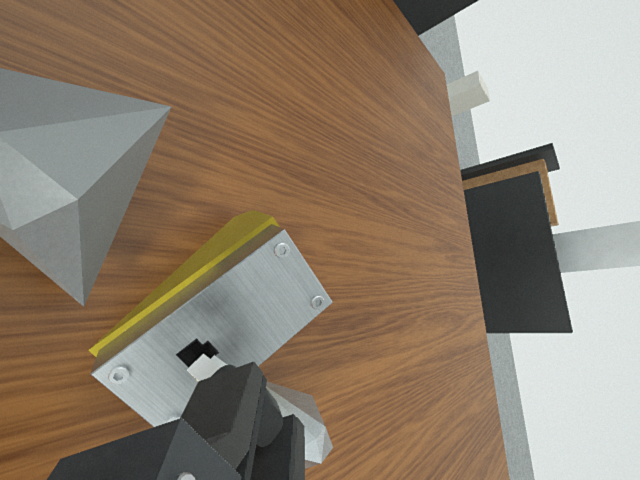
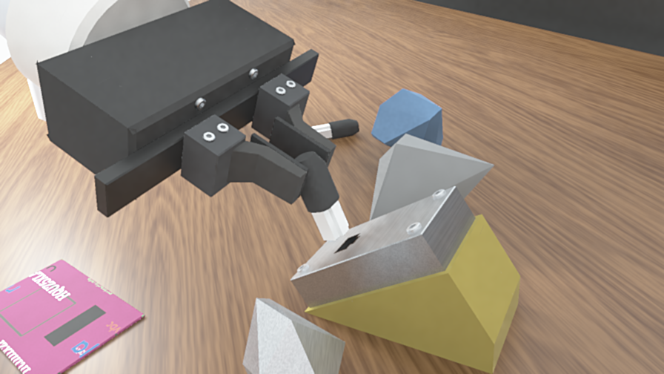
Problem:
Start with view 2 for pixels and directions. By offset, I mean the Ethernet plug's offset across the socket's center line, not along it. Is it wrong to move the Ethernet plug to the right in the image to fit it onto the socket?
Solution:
No
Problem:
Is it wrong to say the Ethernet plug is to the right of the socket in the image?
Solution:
Yes
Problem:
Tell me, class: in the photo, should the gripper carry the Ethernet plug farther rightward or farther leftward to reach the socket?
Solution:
It should carry it farther rightward.
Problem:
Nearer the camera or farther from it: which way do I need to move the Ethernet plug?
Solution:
Farther from it.
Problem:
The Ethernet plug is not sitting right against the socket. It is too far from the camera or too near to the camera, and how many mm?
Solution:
Too near to the camera, by 2 mm.
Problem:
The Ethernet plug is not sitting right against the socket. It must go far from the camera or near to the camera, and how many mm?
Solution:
Far from the camera, by 2 mm.
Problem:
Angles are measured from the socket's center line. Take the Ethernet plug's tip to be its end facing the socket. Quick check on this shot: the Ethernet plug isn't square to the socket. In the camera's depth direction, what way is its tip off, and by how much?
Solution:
Away from the camera, 14°
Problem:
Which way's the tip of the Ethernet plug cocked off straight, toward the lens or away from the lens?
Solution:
Away
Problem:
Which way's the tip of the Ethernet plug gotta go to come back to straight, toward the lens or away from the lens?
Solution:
Toward
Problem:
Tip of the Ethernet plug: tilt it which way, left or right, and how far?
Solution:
9° to the right
